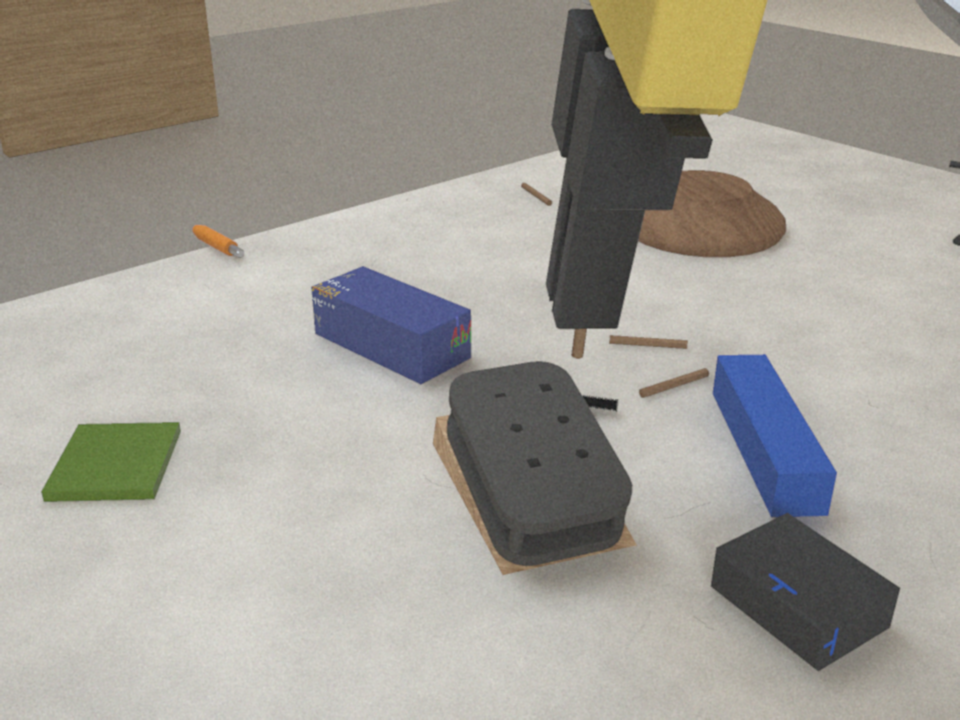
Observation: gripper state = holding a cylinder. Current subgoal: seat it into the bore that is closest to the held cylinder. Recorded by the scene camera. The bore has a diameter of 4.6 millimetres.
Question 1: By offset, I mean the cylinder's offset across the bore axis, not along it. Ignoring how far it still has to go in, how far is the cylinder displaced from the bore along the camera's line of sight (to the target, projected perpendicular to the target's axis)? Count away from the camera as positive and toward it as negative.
-3 mm
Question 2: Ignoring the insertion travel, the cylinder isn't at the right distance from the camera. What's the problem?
It's too close to the camera.
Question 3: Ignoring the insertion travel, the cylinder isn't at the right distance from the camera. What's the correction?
Move it farther from the camera.
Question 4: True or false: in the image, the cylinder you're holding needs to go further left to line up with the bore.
True
